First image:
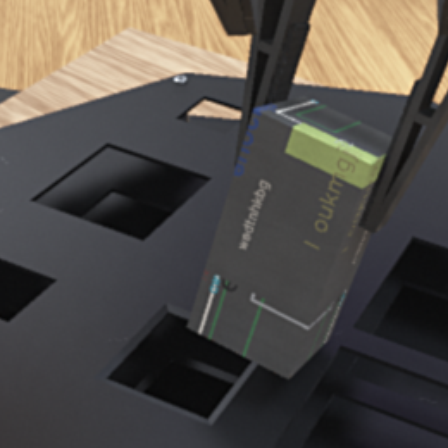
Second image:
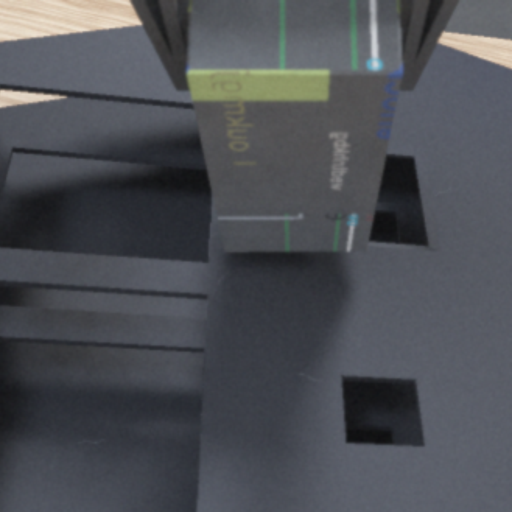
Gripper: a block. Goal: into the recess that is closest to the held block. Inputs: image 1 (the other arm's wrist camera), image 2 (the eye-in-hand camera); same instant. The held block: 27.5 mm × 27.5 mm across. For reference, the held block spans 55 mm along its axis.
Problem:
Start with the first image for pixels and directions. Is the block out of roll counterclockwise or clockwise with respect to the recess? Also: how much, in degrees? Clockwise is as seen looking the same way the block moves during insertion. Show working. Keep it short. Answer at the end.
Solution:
Across its lower end, its midline runs from (213, 309) to (310, 358)
Matched to the recess, that would run from (213, 309) to (310, 358)
So it's rolled about 0°
Answer: 0 degrees
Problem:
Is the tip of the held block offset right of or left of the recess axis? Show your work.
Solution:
Lower end at (261, 334), recess at (186, 360)
Gap along the axis ≈ 8.0 mm
Pushed straight in, it lands at (260, 357)
Its miss has a component of 73.6 px right
Scale that way ≈ 4.01 px/mm
Offset = 73.6 / 4.01 = 18.4 mm
Answer: right
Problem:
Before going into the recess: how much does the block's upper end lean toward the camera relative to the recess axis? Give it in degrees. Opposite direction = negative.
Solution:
-12
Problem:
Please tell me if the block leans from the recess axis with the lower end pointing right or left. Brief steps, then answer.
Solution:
Lower end at (261, 334)
50 mm back along its center line: (327, 147)
If it were straight, that would be at (268, 157)
The difference has a component of 63.4 px right
At about 4.65 px/mm, that's 63.4 / 4.65 = 13.6 mm
Its upper end leans asin(13.6 / 50) = 16° that way, so its lower end points left
Answer: left
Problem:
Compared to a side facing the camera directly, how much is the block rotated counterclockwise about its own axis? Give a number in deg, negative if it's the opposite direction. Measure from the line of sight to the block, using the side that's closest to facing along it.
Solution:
-16
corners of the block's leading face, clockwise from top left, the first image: (186, 328), (237, 293), (329, 339), (288, 380)
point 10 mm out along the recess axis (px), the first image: (185, 330)
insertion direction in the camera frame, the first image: [-0.11, 0.72, 0.68]
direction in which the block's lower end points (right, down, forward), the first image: [-0.35, 0.82, 0.45]
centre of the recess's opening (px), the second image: (360, 191)
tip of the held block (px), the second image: (295, 188)
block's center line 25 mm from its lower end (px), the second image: (295, 115)
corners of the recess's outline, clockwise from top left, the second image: (294, 141), (415, 153), (430, 243), (297, 233)
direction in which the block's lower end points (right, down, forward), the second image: [-0.01, 0.27, 0.96]
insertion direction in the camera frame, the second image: [-0.15, 0.55, 0.82]
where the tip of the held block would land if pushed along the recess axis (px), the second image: (290, 217)
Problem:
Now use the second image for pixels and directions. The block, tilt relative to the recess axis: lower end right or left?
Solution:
right
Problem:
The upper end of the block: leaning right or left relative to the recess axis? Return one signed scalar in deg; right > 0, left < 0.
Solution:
-4
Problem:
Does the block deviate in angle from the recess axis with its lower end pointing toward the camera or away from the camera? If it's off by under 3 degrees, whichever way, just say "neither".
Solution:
away
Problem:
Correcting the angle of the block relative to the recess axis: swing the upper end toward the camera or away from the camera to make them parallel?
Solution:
away
